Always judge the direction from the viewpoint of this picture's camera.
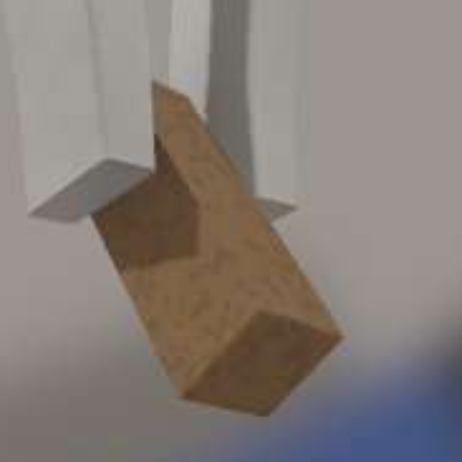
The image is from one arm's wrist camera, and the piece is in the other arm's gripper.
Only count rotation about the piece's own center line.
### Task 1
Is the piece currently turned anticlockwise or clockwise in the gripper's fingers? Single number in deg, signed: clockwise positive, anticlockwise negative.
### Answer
8
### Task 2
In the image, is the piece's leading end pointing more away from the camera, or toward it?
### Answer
Toward
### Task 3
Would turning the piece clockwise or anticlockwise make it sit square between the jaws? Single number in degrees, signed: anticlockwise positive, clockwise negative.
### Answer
8
